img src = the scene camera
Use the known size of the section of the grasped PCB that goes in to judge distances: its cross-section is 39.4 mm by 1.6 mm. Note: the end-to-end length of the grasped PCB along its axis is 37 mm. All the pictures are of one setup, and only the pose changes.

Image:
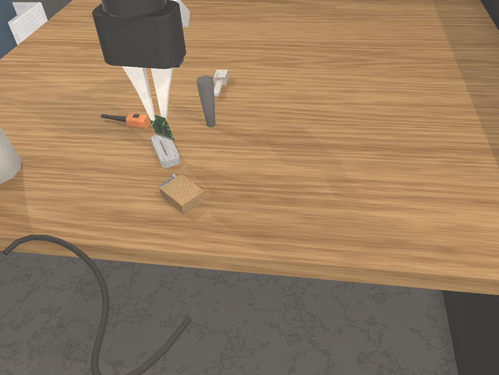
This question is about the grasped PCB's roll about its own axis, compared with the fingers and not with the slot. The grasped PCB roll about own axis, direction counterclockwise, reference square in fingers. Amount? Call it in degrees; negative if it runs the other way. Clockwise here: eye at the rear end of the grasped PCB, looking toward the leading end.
-28
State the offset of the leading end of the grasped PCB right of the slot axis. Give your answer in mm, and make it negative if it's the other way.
5.8
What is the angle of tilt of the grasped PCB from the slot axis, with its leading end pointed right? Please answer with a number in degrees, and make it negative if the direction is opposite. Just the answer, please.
9
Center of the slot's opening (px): [163, 147]

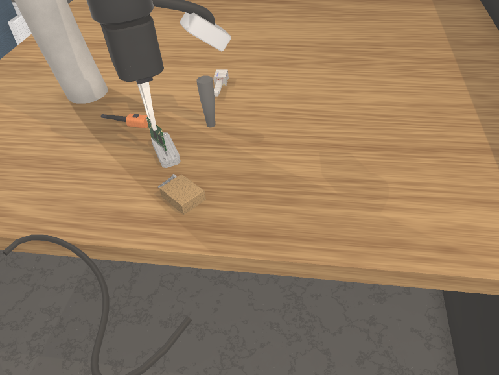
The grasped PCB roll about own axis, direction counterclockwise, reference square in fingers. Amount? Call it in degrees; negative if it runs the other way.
16
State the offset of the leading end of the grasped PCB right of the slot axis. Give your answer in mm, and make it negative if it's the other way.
-4.9
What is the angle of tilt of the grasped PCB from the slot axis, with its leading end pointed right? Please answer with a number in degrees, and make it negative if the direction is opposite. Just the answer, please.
0
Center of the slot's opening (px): [163, 147]

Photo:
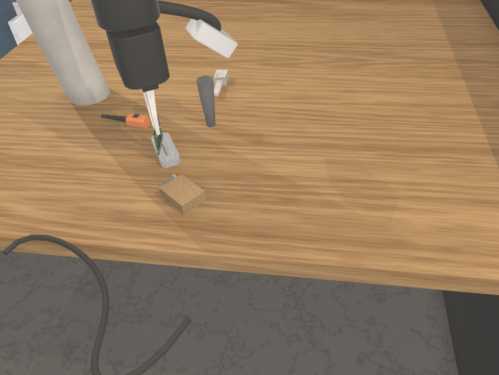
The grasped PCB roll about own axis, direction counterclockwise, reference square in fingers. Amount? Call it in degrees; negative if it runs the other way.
-23
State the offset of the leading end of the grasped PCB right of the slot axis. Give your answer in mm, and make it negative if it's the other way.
-3.0
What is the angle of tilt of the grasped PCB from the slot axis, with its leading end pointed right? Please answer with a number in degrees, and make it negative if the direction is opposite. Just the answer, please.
0
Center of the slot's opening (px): [163, 147]

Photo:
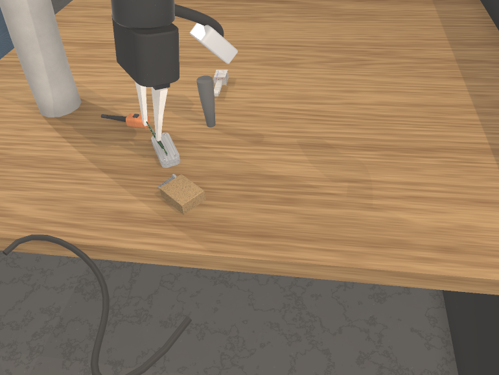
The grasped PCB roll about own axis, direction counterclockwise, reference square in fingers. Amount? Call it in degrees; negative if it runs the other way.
-7
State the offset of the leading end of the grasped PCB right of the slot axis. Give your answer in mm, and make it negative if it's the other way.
0.0
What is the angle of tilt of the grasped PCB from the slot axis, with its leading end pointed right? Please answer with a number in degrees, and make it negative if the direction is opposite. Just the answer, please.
18
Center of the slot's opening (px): [163, 147]

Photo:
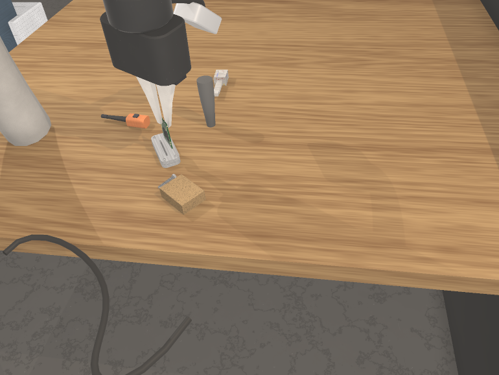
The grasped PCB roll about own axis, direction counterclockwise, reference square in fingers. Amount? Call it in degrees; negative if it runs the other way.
-32
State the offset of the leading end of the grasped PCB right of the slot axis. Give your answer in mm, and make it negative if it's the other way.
8.3
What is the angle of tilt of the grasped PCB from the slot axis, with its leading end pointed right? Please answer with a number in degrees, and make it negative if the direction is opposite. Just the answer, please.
1
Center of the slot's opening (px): [163, 147]

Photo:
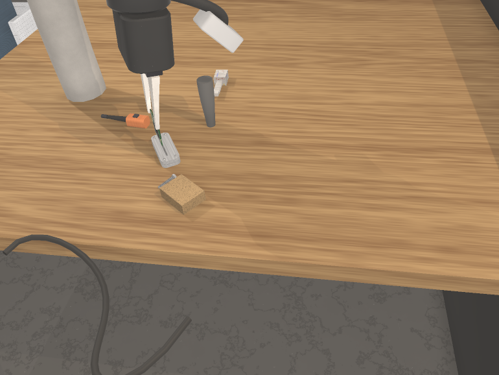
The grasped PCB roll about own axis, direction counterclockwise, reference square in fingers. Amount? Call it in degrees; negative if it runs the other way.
0
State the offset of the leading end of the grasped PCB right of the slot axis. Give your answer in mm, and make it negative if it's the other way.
-3.0
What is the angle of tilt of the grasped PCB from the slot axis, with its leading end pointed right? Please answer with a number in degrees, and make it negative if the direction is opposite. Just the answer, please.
0
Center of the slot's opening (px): [163, 147]

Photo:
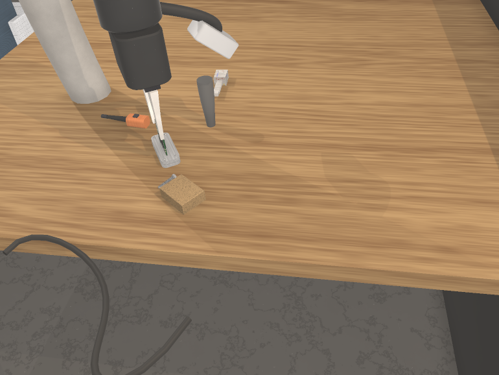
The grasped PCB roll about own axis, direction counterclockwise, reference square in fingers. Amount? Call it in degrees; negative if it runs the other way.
0
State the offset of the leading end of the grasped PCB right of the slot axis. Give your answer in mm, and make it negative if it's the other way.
0.0
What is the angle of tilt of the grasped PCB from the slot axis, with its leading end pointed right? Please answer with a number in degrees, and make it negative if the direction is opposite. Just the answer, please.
0
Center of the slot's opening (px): [163, 147]

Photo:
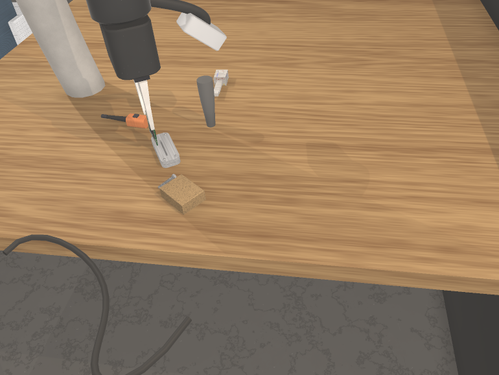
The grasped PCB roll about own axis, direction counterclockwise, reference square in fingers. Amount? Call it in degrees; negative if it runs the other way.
2
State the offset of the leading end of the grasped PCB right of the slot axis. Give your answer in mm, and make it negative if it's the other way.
-10.1
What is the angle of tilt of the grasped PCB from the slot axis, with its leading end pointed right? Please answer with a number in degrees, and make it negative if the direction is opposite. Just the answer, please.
-1
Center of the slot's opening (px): [163, 147]
